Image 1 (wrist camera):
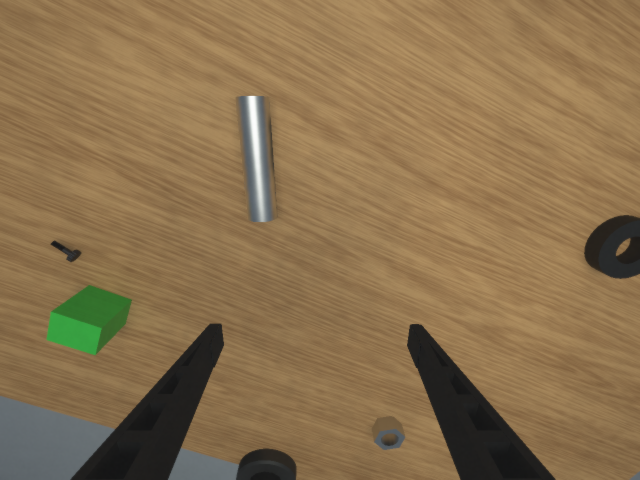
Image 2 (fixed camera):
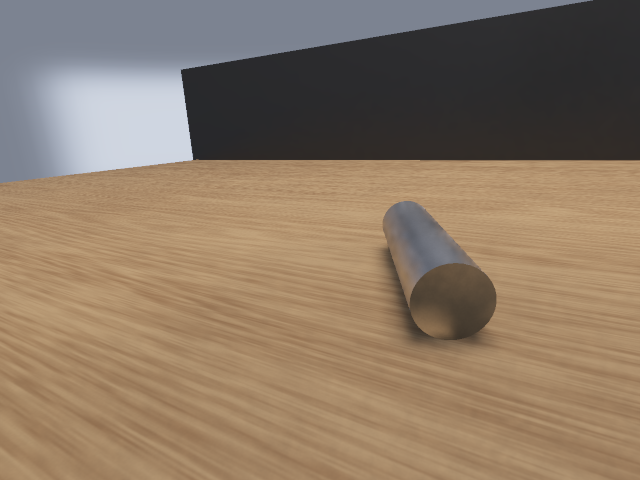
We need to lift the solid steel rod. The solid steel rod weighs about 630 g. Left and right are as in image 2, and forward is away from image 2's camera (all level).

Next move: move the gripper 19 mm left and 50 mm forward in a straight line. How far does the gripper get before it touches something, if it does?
All the way
